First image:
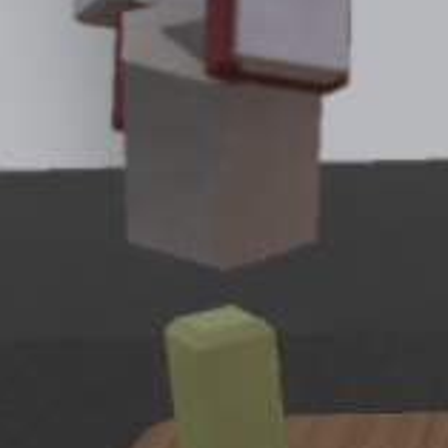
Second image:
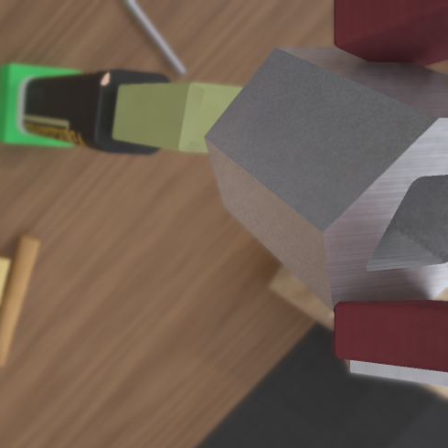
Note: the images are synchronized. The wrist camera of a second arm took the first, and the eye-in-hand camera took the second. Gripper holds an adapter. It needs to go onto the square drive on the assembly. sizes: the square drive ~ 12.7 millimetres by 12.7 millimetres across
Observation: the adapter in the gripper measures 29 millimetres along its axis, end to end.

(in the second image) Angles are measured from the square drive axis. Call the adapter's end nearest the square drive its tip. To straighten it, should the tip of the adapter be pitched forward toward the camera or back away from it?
The tip should be pitched forward toward the camera.
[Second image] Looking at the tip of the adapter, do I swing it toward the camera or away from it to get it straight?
Toward
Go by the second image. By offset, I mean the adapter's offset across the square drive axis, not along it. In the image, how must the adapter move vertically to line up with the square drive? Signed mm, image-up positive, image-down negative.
+1.1 mm
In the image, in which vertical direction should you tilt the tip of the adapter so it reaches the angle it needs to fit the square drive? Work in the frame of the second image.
Down
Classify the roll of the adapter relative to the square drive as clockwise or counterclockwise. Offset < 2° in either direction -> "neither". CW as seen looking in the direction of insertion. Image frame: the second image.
counterclockwise
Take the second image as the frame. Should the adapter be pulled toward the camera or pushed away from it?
pulled
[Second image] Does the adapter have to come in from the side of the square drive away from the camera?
Yes
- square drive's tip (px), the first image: [217, 318]
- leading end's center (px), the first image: [221, 215]
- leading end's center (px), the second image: [288, 132]
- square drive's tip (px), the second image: [219, 120]
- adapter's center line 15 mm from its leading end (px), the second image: [353, 172]
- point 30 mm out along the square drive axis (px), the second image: [355, 130]
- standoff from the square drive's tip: 15.9 mm
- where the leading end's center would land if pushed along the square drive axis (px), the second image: [226, 126]
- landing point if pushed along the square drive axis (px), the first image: [232, 317]
